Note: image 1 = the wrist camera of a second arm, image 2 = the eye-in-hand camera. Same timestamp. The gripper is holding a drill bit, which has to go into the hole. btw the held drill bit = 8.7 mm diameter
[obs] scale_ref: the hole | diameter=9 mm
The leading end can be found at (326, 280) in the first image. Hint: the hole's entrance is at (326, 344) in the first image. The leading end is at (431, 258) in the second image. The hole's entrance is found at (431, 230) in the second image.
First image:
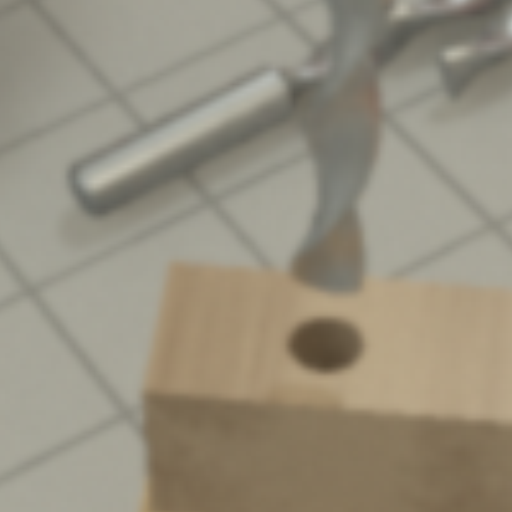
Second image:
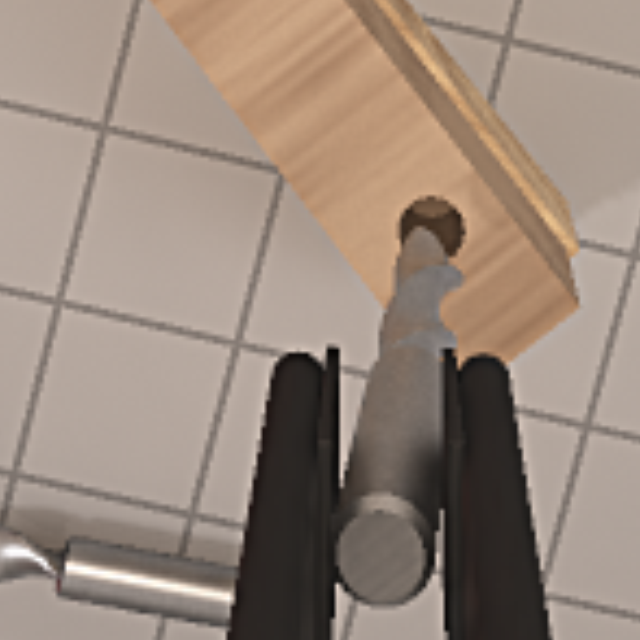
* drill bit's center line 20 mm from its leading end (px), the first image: (339, 150)
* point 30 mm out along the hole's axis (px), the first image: (326, 154)
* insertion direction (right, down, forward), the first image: [-0.01, 0.69, 0.72]
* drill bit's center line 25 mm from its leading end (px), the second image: (420, 326)
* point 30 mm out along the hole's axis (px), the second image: (431, 319)
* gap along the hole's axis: 10.7 mm
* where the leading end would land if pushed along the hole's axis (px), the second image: (431, 230)
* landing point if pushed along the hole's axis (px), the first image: (325, 345)
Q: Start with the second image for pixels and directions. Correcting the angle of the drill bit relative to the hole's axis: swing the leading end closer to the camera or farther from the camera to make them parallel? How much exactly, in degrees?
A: 3 deg closer
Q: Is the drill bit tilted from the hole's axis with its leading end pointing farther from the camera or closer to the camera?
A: farther
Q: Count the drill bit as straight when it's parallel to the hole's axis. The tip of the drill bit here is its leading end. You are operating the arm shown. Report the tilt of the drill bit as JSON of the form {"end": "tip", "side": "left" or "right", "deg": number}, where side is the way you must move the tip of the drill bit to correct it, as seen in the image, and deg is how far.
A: {"end": "tip", "side": "left", "deg": 3}
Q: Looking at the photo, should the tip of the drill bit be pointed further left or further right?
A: It should be pointed further left.
